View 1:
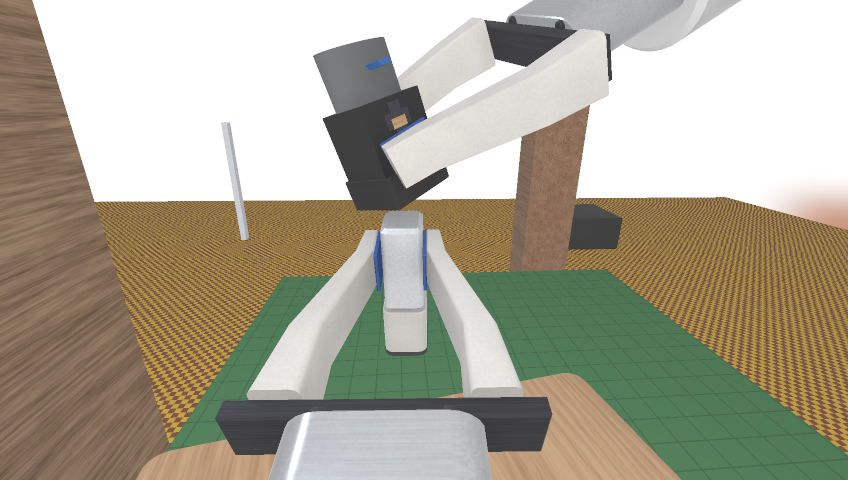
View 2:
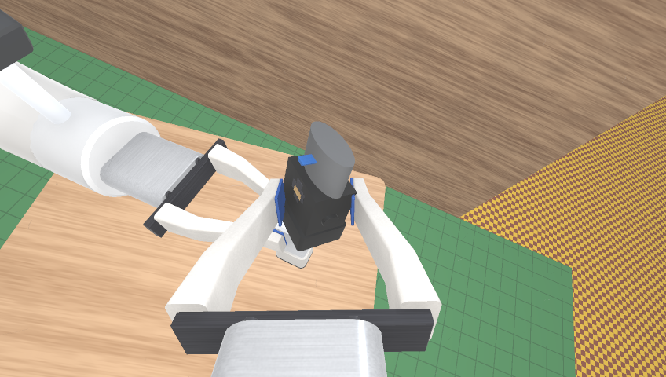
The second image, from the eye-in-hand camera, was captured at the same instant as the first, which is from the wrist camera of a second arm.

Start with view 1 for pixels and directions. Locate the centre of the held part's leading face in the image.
[403, 193]
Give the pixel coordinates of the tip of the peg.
[402, 219]
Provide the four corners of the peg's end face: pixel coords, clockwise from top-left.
[388, 210], [419, 210], [418, 228], [383, 228]
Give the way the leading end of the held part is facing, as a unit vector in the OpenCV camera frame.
[0.30, 0.86, 0.41]
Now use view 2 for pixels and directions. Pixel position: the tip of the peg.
[295, 221]
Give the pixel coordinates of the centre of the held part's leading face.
[307, 221]
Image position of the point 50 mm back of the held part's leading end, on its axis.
[325, 165]
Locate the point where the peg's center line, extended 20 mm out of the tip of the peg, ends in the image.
[295, 208]
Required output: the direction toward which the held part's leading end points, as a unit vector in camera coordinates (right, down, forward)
[-0.26, 0.68, 0.69]
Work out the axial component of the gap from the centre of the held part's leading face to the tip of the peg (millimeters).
9.6 mm
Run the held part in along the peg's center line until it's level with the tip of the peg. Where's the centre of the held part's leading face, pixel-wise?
[307, 227]
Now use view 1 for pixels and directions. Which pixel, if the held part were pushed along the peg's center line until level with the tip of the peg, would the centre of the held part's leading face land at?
[404, 212]
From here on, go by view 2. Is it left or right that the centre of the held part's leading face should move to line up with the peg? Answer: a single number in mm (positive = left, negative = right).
8.4
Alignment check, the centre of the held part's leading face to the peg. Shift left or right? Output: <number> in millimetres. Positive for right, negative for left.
-8.4
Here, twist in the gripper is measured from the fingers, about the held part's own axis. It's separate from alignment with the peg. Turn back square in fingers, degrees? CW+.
+28.8°
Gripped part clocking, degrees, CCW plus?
+28.8°
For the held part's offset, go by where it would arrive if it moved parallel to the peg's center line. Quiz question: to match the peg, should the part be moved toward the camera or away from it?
Away from it
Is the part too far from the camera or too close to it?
Too close to the camera, by 4.0 mm.
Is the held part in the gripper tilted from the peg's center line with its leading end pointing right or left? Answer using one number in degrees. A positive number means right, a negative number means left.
-7.7
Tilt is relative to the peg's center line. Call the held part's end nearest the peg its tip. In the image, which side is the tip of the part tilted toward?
Left
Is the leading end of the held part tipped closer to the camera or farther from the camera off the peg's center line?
closer
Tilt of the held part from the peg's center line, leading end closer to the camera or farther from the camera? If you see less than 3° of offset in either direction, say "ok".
closer
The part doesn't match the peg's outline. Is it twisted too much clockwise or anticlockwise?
clockwise
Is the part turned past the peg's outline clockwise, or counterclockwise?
clockwise
